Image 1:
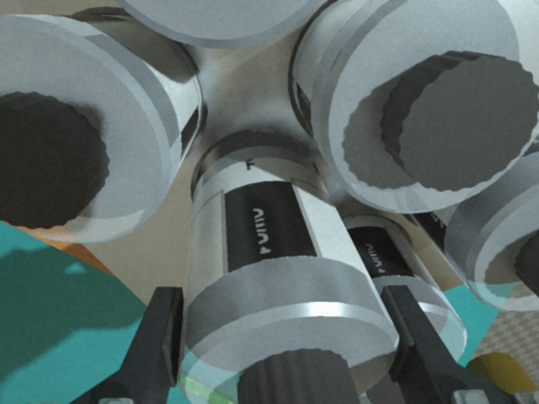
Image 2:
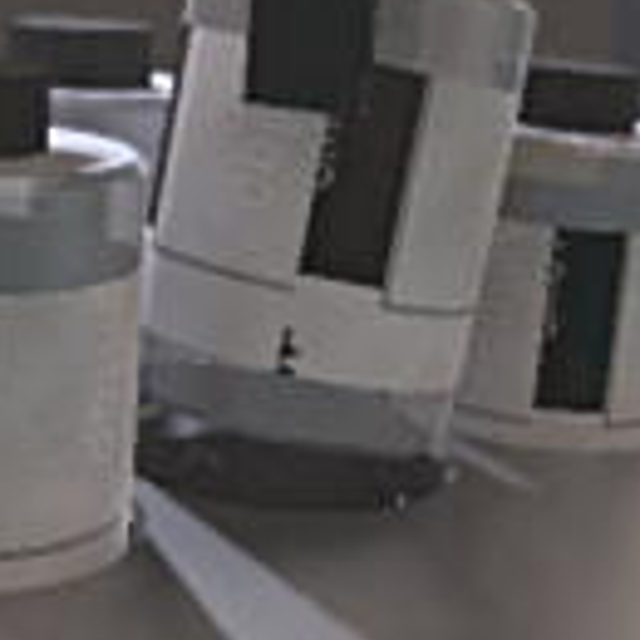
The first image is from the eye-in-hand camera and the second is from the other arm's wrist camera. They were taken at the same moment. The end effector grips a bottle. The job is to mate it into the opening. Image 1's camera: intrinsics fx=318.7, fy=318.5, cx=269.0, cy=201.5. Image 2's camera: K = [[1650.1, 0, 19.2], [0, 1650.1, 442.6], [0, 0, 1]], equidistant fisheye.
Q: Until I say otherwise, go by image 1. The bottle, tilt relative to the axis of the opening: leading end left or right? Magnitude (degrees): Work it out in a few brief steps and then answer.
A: Leading end at (259, 202)
50 mm back along its center line: (276, 290)
If it were straight, that would be at (261, 279)
The difference has a component of 14.4 px right
At about 3.01 px/mm, that's 14.4 / 3.01 = 4.8 mm
Its rear end leans asin(4.8 / 50) = 6° that way, so its leading end points left
Answer: 6 degrees left
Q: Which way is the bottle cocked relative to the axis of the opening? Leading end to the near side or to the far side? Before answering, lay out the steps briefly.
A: If it were straight, the bottle would be seen about 30° from end-on
It's seen about 37° from end-on
Its rear end leans 37 - 30 = 7° to the far side, so its leading end points to the near side
Answer: near side
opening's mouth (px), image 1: (259, 194)
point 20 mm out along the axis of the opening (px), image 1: (259, 217)
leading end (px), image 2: (280, 406)
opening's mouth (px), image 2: (278, 447)
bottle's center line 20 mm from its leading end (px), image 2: (303, 297)
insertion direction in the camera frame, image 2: [-0.04, 0.95, 0.32]
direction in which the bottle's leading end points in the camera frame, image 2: [-0.17, 0.95, 0.26]
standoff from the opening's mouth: 7.8 mm
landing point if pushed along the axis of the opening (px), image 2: (276, 447)
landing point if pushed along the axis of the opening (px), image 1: (259, 194)
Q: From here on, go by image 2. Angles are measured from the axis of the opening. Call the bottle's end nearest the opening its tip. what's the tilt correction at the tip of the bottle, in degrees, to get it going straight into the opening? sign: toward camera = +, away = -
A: -5°
